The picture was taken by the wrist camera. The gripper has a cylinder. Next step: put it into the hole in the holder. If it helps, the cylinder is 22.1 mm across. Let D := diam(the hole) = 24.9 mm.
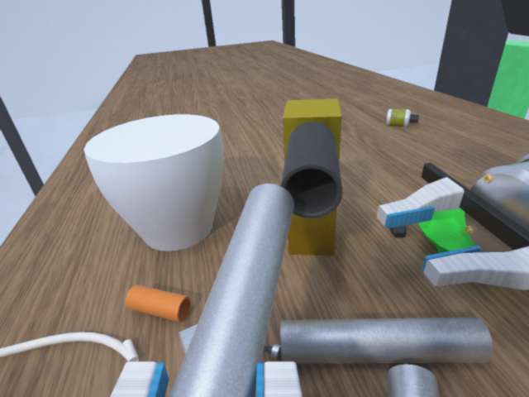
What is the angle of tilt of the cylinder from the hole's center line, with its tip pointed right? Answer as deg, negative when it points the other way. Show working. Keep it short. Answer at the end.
Tip at (271, 202)
50 mm back along its center line: (244, 290)
If it were straight, that would be at (254, 280)
The difference has a component of 10.5 px left
At about 2.83 px/mm, that's 10.5 / 2.83 = 3.7 mm
Its tail end leans asin(3.7 / 50) = 4° that way, so its tip points right
So: 4

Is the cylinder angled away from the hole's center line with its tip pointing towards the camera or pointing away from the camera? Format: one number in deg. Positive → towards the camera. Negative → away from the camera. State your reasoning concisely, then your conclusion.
Tip at (271, 202)
50 mm back along its center line: (244, 290)
If it were straight, that would be at (254, 280)
The difference has a component of 12.4 px away from the camera
At about 1.99 px/mm, that's 12.4 / 1.99 = 6.2 mm
Its tail end leans asin(6.2 / 50) = 7° that way, so its tip points towards the camera
So: 7

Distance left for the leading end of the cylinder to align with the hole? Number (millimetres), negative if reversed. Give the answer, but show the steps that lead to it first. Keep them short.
Tip at (271, 202), hole at (310, 193)
Gap along the axis ≈ 6.1 mm
Pushed straight in, it lands at (272, 195)
Its miss has a component of 38.0 px left
Scale that way ≈ 2.07 px/mm
Offset = 38.0 / 2.07 = 18.4 mm
So: -18.4

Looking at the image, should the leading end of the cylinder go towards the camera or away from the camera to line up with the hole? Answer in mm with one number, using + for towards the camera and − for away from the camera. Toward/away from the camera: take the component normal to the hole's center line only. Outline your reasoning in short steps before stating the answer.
Tip at (271, 202), hole at (310, 193)
Gap along the axis ≈ 6.1 mm
Pushed straight in, it lands at (272, 195)
Its miss has a component of 7.1 px away from the camera
Scale that way ≈ 1.76 px/mm
Offset = 7.1 / 1.76 = 4.0 mm
So: 4.0

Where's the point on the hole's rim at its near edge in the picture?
(314, 169)

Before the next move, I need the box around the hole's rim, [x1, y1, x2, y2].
[285, 169, 337, 214]

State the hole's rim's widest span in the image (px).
52 px

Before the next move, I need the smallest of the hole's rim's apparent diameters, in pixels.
44 px

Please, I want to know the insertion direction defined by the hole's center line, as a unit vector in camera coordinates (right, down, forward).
[0.13, -0.53, 0.84]

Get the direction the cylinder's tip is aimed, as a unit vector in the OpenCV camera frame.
[0.21, -0.62, 0.76]
